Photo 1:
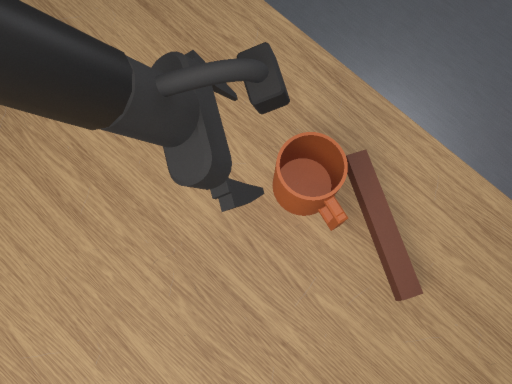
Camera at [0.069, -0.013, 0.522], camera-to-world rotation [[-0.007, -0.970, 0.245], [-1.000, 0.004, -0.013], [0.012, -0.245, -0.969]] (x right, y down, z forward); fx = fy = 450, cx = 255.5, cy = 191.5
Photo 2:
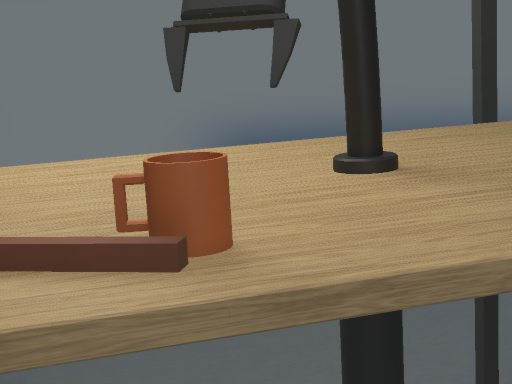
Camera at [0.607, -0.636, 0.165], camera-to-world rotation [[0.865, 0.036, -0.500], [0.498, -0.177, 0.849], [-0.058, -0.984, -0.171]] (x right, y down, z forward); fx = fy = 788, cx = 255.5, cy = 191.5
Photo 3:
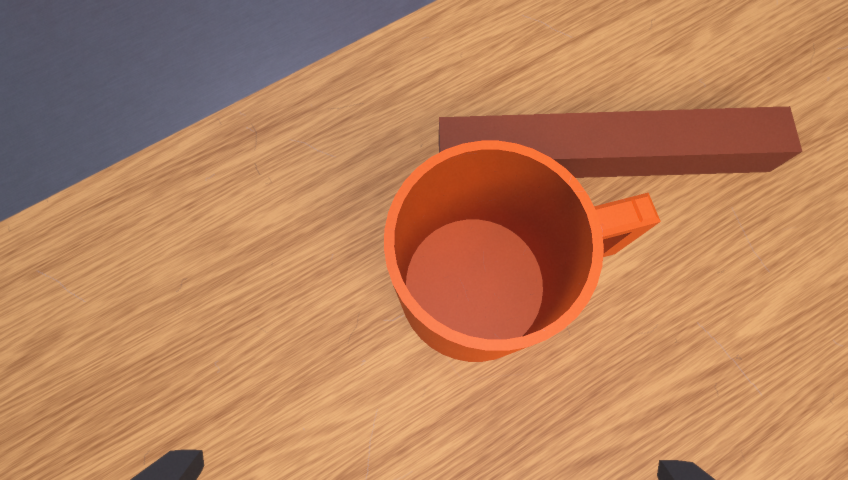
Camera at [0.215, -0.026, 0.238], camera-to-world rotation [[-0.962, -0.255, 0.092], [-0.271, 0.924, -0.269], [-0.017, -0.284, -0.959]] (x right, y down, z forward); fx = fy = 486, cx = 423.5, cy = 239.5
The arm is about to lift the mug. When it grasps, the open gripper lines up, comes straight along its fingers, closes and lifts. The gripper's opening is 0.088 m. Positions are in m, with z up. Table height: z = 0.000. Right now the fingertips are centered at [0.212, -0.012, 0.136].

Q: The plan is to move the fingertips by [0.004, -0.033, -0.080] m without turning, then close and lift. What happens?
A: It slips out as the fingers close.

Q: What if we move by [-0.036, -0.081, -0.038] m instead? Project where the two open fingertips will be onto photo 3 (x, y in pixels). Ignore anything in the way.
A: [471, 199] and [760, 202]

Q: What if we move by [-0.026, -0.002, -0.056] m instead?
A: [368, 449] and [663, 455]

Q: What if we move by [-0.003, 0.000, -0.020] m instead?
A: [253, 448] and [631, 457]

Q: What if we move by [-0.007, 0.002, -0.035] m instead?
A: [284, 454] and [623, 461]

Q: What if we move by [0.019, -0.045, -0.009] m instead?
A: [220, 236] and [586, 241]

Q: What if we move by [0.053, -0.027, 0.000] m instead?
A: [28, 260] and [427, 265]
